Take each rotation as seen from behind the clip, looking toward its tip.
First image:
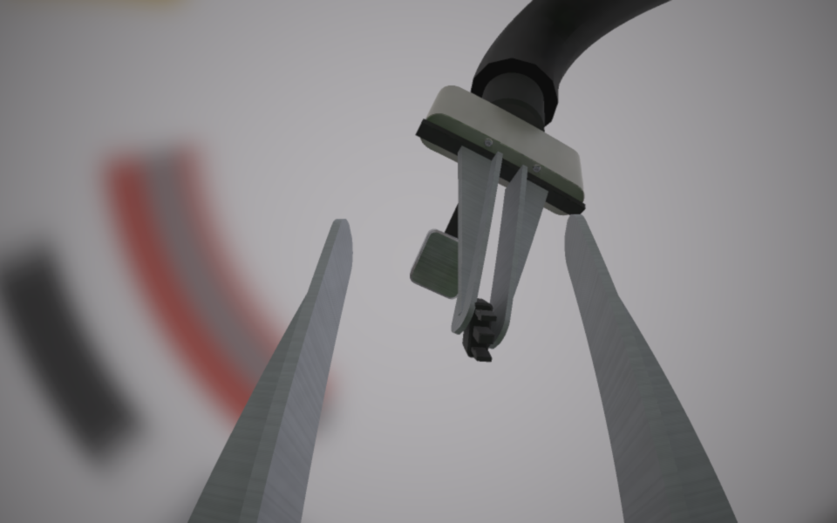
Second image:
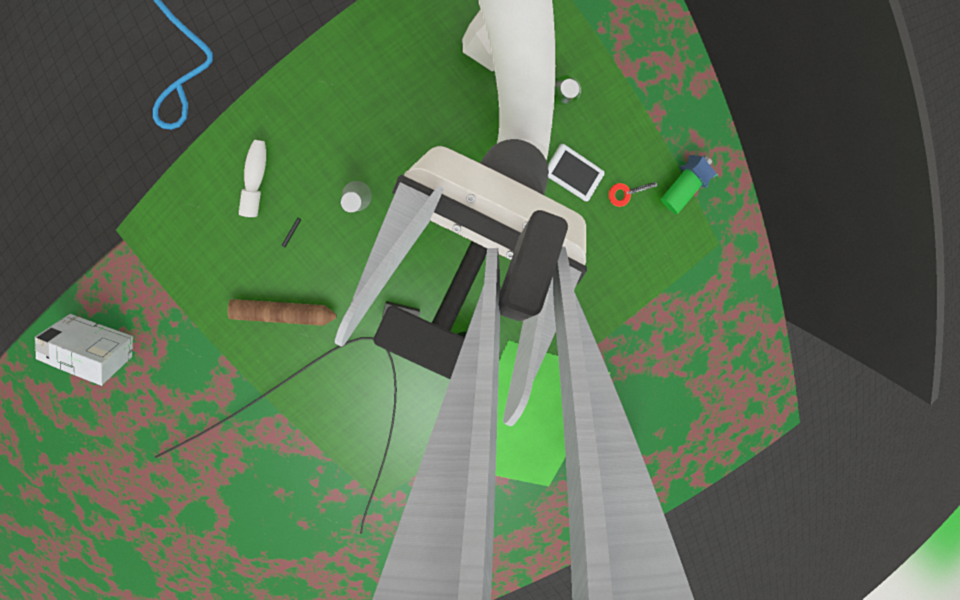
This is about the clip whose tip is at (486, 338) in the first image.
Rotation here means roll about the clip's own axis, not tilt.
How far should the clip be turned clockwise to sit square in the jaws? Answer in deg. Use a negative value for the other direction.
-20

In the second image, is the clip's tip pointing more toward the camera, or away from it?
Away

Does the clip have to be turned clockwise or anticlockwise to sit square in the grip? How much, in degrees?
Anticlockwise, 20°
